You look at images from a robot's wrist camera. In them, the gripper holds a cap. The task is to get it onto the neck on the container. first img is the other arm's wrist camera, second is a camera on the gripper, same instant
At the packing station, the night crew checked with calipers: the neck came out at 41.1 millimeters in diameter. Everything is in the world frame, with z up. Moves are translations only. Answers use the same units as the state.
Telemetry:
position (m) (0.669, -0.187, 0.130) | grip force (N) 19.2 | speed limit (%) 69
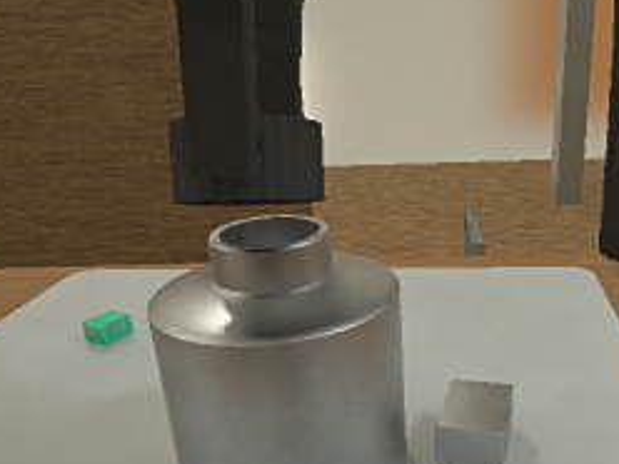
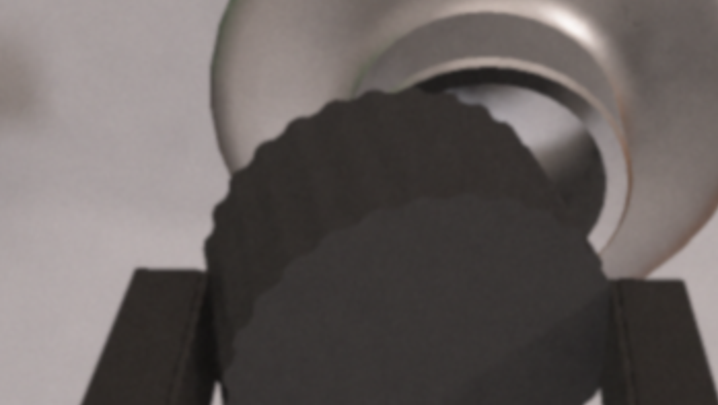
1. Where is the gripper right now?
(0.669, -0.187, 0.130)

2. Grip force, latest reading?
19.2 N

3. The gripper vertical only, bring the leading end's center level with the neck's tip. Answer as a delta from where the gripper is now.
(0.000, 0.000, -0.013)
